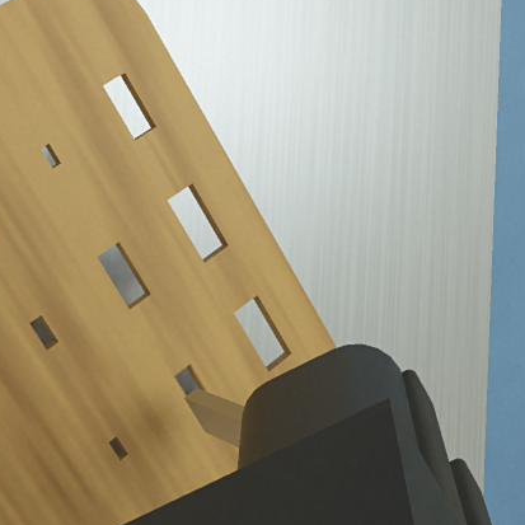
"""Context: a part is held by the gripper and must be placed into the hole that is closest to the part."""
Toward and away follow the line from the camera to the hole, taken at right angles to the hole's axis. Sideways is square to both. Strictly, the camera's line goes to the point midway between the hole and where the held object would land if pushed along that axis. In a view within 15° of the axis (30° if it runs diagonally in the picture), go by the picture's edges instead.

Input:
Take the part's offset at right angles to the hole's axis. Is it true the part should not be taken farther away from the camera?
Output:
No
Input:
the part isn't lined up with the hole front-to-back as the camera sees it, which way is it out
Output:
forward, toward the camera
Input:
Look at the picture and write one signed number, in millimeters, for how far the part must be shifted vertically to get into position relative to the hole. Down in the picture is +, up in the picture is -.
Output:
-3.0 mm
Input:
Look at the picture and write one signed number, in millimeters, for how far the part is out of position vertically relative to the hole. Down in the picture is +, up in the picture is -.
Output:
+3.0 mm
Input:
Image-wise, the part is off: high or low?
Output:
Low
